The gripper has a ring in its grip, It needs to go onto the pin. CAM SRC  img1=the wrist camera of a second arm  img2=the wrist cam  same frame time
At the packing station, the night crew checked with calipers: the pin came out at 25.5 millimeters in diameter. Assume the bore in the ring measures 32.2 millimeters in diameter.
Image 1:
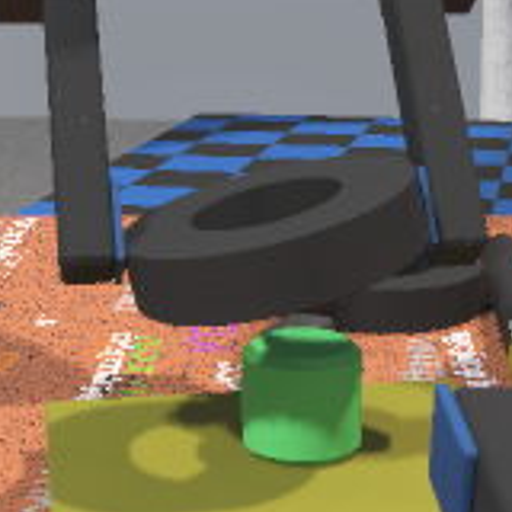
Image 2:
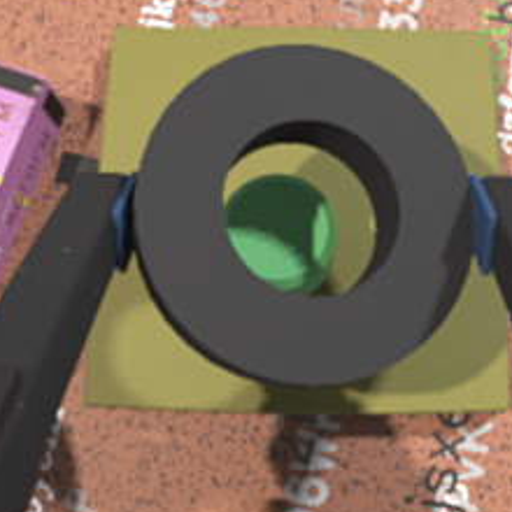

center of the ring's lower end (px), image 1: [281, 267]
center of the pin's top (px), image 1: [302, 342]
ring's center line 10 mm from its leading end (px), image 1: [269, 222]
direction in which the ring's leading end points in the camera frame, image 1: [0.25, 0.92, 0.32]
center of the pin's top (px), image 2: [276, 229]
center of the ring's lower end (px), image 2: [295, 224]
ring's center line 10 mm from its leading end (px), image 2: [308, 211]
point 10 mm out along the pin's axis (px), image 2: [275, 217]
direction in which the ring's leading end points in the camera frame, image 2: [-0.26, 0.32, 0.91]
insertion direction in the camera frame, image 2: [-0.02, 0.33, 0.94]
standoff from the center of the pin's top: 15.9 mm
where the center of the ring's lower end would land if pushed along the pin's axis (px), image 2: [295, 241]
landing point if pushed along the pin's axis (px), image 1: [281, 340]
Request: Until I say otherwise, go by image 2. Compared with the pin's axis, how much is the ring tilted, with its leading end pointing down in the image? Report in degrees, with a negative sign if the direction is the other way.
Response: 0
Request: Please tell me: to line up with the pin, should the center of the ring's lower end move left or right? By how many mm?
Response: left, 4.0 mm
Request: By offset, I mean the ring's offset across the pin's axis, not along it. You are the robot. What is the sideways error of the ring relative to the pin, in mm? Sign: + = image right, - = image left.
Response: +4.0 mm
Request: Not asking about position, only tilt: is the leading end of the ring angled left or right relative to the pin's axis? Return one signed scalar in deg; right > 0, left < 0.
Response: -14
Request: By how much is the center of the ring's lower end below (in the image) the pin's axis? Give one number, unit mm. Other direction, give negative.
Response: +2.6
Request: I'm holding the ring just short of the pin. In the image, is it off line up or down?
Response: down
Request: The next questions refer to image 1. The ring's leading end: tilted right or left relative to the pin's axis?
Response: right
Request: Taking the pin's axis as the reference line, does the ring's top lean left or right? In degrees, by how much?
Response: left, 13°
